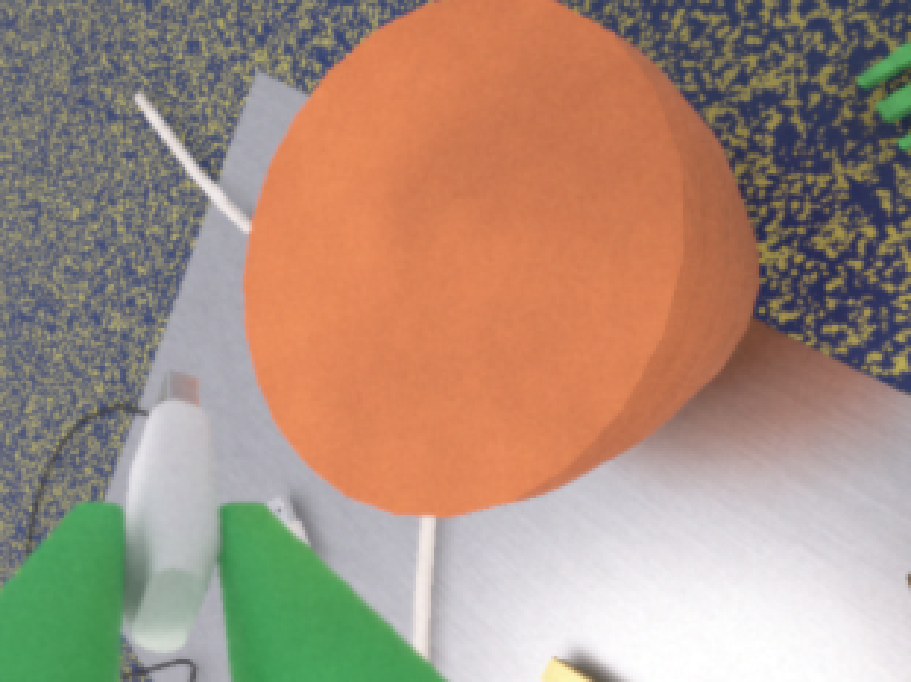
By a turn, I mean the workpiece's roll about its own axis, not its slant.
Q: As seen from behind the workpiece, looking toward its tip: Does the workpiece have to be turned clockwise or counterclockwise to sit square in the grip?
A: Counterclockwise
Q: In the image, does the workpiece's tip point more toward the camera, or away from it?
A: Away
